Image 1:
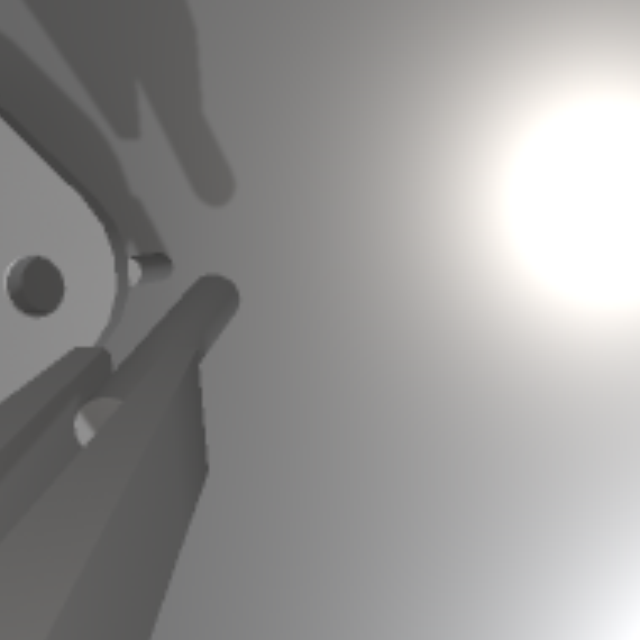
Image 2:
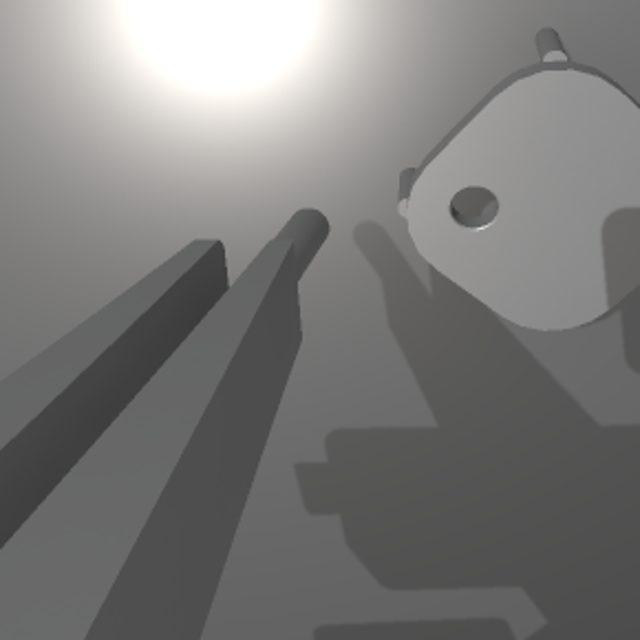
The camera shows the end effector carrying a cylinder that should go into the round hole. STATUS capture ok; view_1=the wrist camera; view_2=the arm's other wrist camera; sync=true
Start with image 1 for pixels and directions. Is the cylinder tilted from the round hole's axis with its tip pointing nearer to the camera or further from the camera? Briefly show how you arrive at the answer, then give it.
Tip at (215, 298)
20 mm back along its center line: (180, 341)
If it were straight, that would be at (164, 311)
The difference has a component of 7.5 px nearer to the camera
At about 6.96 px/mm, that's 7.5 / 6.96 = 1.1 mm
Its back end leans asin(1.1 / 20) = 3° that way, so its tip points further from the camera
=> further

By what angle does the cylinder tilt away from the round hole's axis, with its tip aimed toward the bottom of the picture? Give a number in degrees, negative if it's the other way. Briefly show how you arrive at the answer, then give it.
Tip at (215, 298)
20 mm back along its center line: (180, 341)
If it were straight, that would be at (164, 311)
The difference has a component of 32.4 px toward the bottom of the picture
At about 7.28 px/mm, that's 32.4 / 7.28 = 4.5 mm
Its back end leans asin(4.5 / 20) = 13° that way, so its tip points toward the top of the picture
=> -13

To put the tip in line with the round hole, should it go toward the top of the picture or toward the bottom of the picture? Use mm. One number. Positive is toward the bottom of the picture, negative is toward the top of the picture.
-7.4

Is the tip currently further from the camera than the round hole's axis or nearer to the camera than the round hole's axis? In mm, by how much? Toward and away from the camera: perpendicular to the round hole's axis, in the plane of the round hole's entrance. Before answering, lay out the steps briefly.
Image 1: tip at (215, 298), round hole at (34, 286)
Image 2: tip at (309, 226), round hole at (474, 208)
Let g be the gap along the axis, d the offset away from image 1's camera, and s the offset downward in image 1
s ≈ 7.4 mm
In image 1 it looks -25.1 mm out along the axis: 0.48 g + 0.88 d - 0.03 s = -25.1
In image 2 it looks 0.9 mm out along the axis: 0.5 g - 0.13 d - 0.86 s = 0.9
Solving: g = 6.3 mm, d = -31.7 mm
=> nearer, 31.7 mm
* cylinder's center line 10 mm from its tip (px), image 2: (297, 244)
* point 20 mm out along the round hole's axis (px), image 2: (479, 261)
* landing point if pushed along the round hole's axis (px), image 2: (313, 211)
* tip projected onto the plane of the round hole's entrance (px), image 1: (228, 294)
